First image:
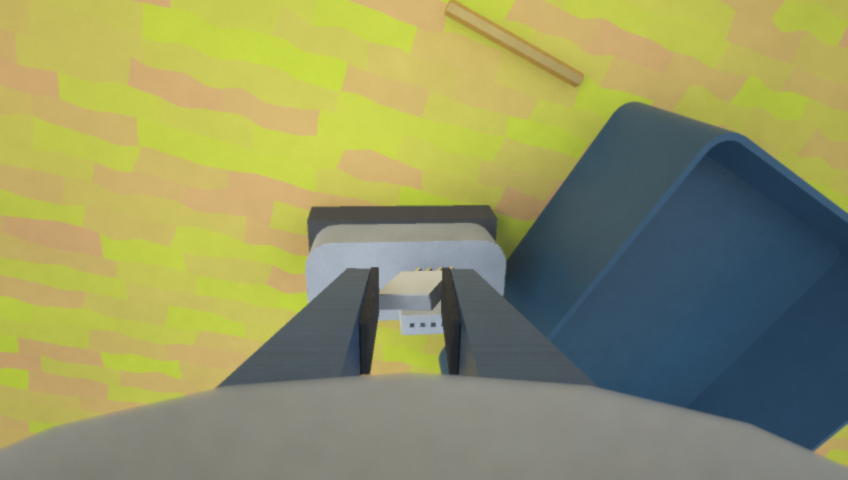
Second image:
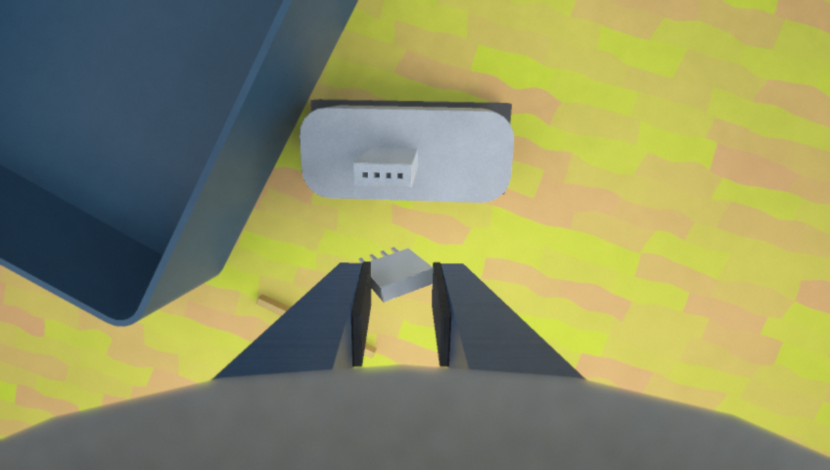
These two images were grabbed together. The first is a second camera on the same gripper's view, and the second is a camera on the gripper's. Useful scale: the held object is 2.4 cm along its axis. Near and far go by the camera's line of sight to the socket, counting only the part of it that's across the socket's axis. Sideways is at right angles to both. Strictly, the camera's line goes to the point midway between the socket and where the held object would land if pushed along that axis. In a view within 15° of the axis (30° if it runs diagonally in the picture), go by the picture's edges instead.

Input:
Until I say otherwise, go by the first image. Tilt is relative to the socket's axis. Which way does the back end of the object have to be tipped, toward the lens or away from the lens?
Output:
Away from the lens

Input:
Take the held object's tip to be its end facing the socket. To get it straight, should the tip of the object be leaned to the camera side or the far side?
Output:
Lean it 8° to the camera side.

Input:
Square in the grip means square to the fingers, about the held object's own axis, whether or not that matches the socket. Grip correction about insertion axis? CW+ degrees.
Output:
+11°

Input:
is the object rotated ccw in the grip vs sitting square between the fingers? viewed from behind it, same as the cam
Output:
yes

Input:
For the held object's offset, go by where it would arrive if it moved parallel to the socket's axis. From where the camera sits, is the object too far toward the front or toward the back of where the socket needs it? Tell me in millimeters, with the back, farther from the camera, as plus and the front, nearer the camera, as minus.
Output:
-21.6 mm

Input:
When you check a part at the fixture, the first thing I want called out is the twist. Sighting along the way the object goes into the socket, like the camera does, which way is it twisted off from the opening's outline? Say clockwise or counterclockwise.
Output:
counterclockwise

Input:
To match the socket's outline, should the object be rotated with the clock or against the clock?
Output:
with

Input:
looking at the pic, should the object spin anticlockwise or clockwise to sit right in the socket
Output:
clockwise

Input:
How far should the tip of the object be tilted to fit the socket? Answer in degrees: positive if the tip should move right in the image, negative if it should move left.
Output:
-27°

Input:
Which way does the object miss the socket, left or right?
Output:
right

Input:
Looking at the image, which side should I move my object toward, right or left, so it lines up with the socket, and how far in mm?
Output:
Left, 6.9 mm

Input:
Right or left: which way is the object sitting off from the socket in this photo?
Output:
right
